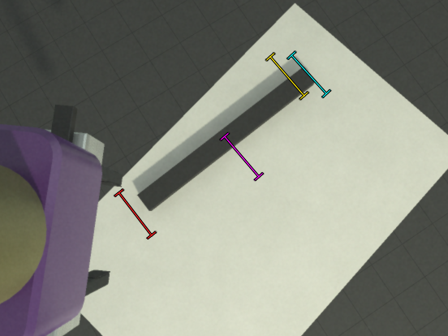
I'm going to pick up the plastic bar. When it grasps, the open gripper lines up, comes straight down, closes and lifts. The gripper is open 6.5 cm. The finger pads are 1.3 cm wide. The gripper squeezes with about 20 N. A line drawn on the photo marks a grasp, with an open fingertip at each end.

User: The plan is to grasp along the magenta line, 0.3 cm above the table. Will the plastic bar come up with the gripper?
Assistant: No
